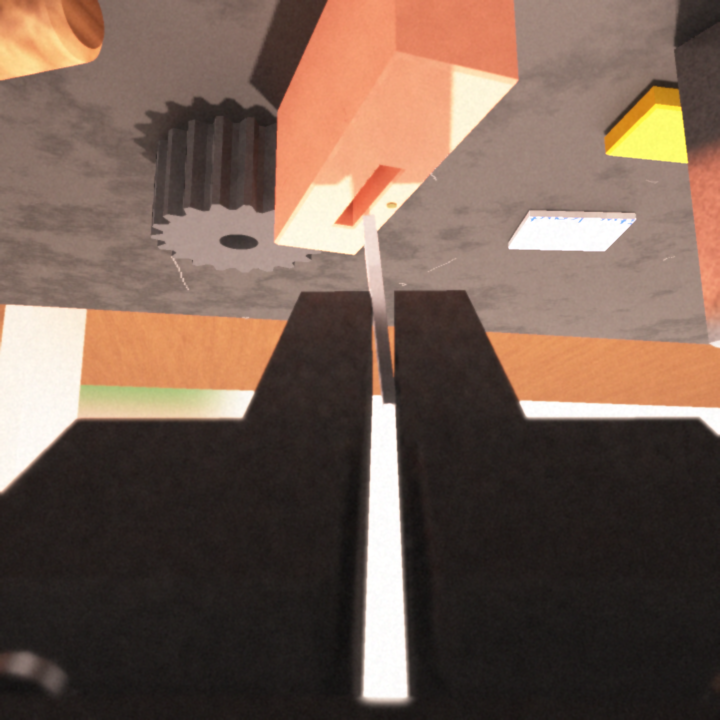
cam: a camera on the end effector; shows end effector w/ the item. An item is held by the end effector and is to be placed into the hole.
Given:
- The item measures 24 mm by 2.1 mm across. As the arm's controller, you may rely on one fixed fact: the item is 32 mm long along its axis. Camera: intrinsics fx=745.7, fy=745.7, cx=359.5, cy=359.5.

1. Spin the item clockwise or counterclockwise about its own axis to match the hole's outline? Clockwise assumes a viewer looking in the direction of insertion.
clockwise
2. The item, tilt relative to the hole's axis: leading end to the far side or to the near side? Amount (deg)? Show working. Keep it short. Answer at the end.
If it were straight, the item would be seen about 67° from end-on
It's seen about 73° from end-on
Its tail end leans 73 - 67 = 6° to the far side, so its leading end points to the near side
Final answer: 6 degrees to the near side
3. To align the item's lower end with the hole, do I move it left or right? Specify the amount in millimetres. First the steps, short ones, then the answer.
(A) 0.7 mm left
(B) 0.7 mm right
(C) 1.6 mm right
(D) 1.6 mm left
Leading end at (369, 235), hole at (365, 200)
Gap along the axis ≈ 8.2 mm
Pushed straight in, it lands at (369, 194)
Its miss has a component of 4.0 px right
Scale that way ≈ 5.36 px/mm
Offset = 4.0 / 5.36 = 0.7 mm
Final answer: A
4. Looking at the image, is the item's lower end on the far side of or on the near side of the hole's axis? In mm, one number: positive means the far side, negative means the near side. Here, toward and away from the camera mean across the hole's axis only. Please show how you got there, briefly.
Leading end at (369, 235), hole at (365, 200)
Gap along the axis ≈ 8.2 mm
Pushed straight in, it lands at (369, 194)
Its miss has a component of 5.6 px to the near side
Scale that way ≈ 2.43 px/mm
Offset = 5.6 / 2.43 = 2.3 mm
Final answer: -2.3
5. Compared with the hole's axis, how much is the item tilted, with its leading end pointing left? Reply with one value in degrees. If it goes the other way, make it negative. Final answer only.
6
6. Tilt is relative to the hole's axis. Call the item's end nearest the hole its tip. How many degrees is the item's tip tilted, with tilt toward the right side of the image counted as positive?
-6°
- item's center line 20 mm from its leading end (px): (381, 343)
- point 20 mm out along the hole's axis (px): (365, 301)
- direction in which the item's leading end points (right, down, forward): [-0.11, -0.98, 0.14]
